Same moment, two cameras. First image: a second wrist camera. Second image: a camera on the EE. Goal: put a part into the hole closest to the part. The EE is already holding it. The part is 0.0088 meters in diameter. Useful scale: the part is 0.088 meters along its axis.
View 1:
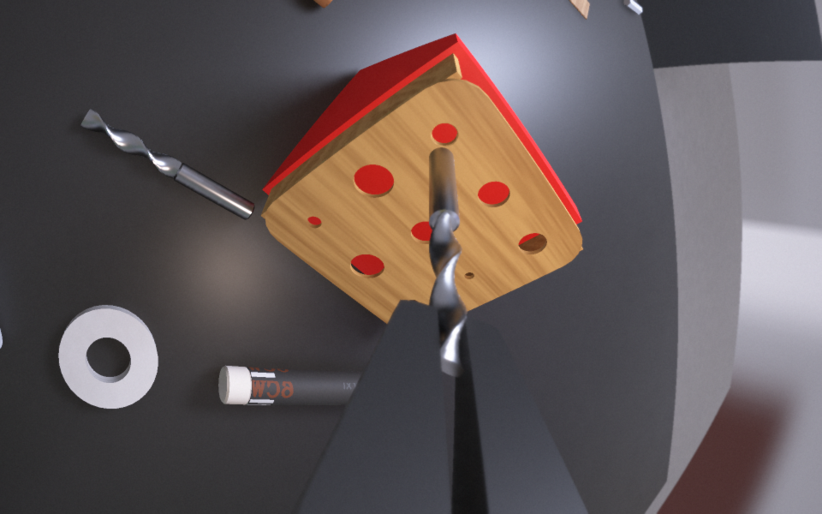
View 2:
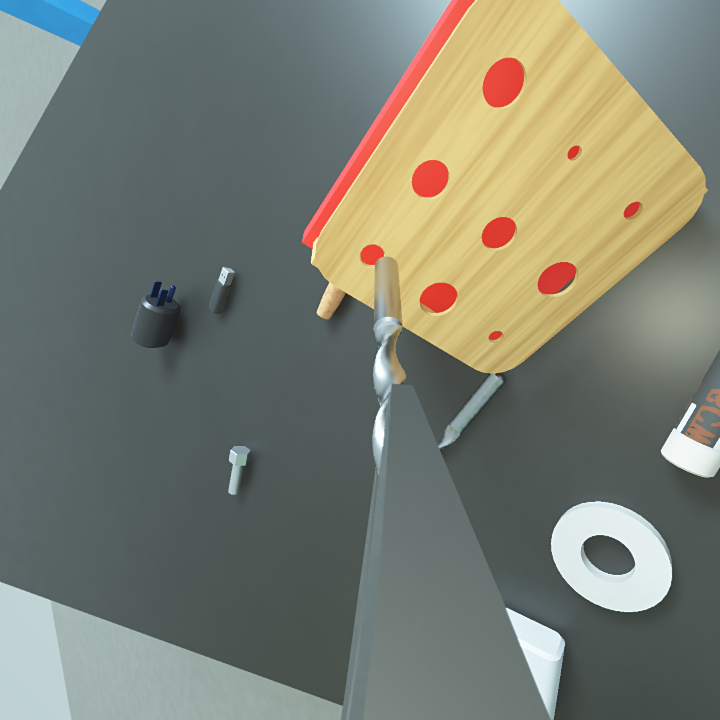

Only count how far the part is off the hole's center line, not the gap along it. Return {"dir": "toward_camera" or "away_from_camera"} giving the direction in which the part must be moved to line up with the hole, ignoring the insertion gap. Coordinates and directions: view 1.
{"dir": "toward_camera"}
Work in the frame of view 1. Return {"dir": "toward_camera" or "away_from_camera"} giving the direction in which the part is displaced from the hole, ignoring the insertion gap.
{"dir": "away_from_camera"}
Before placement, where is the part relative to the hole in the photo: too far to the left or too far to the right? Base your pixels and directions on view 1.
It's too far to the left.
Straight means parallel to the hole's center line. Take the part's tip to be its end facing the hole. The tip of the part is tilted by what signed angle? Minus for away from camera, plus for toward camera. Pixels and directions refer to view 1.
-4°
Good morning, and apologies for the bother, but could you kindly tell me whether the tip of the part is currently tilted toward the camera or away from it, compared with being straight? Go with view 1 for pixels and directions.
Away
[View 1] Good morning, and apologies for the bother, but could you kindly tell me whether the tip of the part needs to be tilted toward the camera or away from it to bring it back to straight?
Toward
